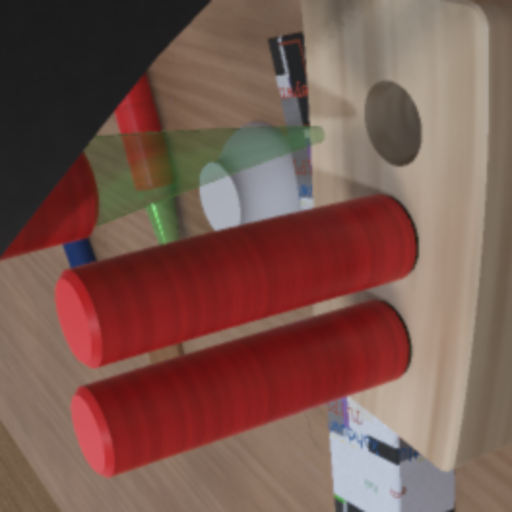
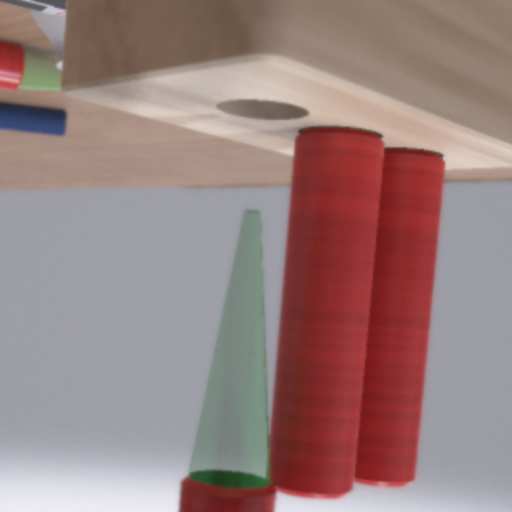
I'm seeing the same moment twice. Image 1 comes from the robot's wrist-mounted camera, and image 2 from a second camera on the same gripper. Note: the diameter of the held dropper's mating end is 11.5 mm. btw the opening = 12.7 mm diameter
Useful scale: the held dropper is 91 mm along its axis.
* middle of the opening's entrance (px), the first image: (392, 123)
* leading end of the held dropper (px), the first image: (319, 134)
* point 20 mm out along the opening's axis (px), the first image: (284, 142)
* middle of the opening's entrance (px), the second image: (262, 110)
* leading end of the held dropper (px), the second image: (252, 211)
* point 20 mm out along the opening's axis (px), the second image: (250, 257)
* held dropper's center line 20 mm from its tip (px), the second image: (239, 356)
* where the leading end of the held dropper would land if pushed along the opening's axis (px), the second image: (261, 109)
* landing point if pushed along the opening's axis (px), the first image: (391, 122)

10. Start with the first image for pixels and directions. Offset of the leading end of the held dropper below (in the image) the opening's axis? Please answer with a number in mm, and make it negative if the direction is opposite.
0

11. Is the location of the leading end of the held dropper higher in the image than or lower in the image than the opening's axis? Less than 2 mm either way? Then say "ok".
ok
